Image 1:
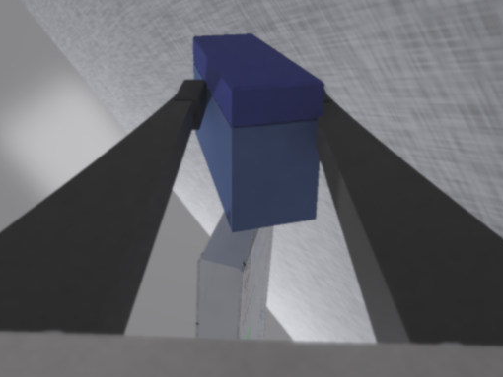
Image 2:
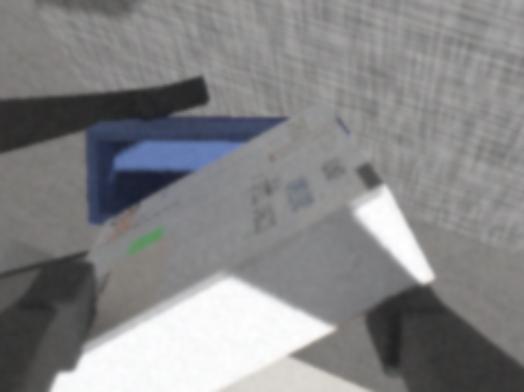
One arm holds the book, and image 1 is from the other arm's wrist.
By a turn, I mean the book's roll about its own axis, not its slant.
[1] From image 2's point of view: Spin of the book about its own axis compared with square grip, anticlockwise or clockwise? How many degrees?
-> Anticlockwise, 30°
